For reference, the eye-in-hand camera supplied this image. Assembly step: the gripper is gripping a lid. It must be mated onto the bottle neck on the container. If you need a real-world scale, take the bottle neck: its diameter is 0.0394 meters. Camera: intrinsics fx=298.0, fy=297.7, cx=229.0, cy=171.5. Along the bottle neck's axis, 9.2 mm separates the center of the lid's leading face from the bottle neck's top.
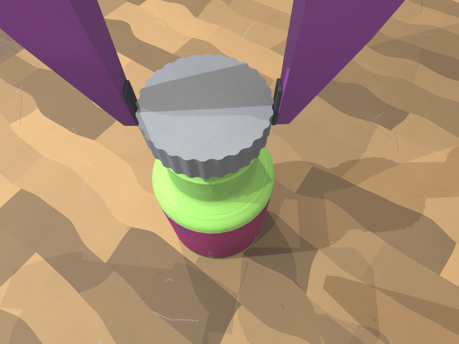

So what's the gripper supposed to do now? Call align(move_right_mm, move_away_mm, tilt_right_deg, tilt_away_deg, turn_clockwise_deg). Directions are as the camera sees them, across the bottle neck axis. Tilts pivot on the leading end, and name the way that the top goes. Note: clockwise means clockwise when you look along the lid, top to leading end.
align(0.2, 0.1, 0, 0, 0)

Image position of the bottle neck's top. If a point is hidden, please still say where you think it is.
(209, 137)

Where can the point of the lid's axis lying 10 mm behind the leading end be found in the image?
(205, 104)

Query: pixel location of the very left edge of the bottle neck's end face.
(160, 143)

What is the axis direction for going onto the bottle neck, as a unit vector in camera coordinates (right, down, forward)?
[0.01, 0.47, 0.88]

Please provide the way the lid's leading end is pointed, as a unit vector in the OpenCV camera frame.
[0.01, 0.47, 0.88]
